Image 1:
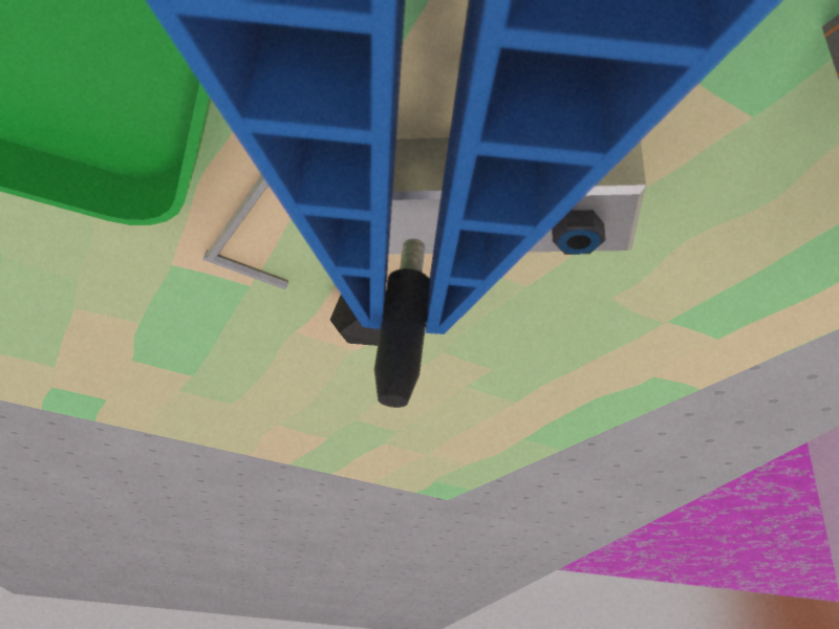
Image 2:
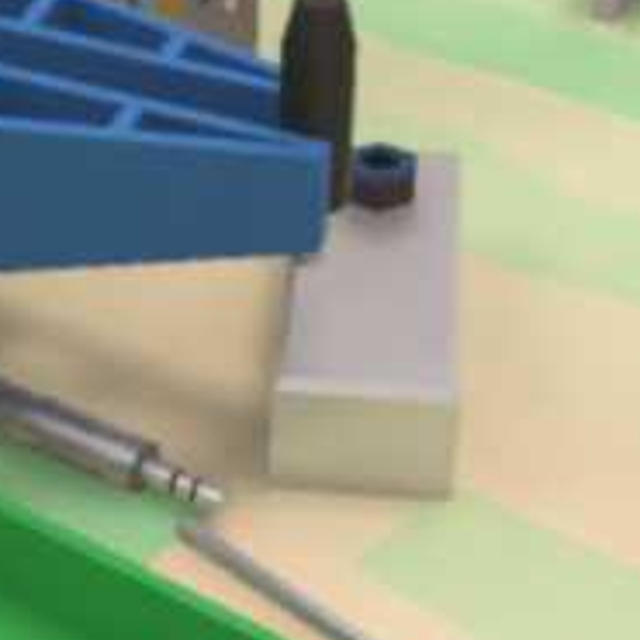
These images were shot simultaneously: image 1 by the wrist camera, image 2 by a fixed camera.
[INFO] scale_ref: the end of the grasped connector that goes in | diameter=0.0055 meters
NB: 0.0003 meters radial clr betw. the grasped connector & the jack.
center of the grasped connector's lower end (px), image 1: (414, 243)
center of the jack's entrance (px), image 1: (578, 242)
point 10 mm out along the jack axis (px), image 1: (580, 275)
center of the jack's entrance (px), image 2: (380, 160)
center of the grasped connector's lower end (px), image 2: (310, 261)
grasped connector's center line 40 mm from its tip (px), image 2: (320, 9)
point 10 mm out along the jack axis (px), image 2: (384, 104)
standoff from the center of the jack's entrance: 6.0 mm
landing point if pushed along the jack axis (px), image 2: (308, 296)
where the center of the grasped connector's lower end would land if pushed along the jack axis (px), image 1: (416, 223)

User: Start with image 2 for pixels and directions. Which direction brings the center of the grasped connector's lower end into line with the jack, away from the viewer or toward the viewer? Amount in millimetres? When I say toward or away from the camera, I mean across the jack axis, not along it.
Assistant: away, 39.9 mm

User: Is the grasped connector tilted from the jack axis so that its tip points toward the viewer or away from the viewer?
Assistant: away

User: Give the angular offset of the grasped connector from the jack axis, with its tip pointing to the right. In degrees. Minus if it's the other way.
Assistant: 1
